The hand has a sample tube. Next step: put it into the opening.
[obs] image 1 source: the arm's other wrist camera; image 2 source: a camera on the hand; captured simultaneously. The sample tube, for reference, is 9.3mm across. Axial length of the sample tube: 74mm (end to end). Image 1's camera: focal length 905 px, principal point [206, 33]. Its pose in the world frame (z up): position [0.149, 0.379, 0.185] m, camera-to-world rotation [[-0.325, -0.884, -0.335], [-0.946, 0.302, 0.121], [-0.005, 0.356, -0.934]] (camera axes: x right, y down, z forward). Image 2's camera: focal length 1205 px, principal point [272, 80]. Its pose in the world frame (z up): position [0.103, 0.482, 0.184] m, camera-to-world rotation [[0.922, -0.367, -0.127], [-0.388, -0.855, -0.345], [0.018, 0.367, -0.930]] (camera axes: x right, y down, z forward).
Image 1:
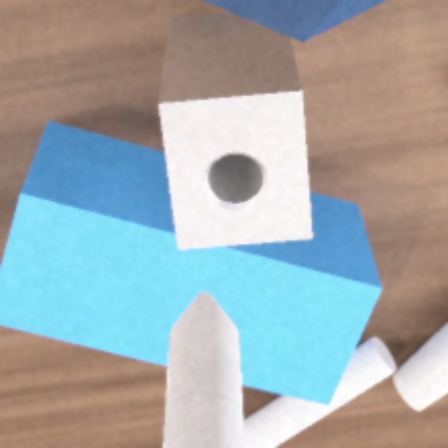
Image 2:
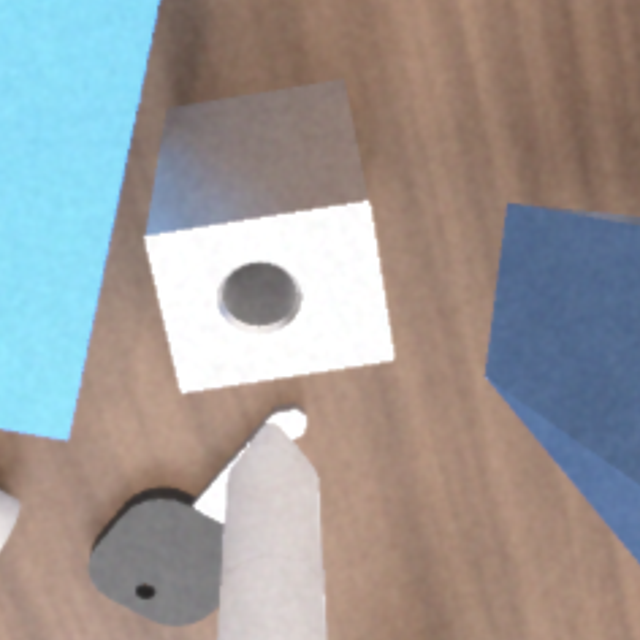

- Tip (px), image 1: [204, 298]
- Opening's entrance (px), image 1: [235, 181]
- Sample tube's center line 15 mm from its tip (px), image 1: [204, 375]
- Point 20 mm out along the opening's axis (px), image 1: [238, 246]
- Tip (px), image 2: [272, 431]
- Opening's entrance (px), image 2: [259, 298]
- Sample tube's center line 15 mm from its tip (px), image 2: [272, 533]
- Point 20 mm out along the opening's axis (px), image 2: [260, 388]
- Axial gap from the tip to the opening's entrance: 0.0350 m
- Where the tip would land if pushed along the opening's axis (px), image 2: [267, 263]
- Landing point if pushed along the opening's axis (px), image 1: [205, 174]

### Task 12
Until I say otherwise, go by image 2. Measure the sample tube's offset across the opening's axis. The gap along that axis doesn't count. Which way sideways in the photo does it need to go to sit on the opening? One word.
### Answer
left

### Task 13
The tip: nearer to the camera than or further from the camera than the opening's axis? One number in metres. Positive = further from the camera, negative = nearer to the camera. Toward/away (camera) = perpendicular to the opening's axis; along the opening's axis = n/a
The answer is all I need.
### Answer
-0.0054

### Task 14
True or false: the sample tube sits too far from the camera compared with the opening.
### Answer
False

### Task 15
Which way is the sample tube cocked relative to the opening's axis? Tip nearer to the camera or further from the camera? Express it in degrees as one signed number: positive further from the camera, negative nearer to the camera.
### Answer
-0.4

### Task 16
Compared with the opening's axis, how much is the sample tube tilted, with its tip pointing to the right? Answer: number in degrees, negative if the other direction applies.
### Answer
1.0
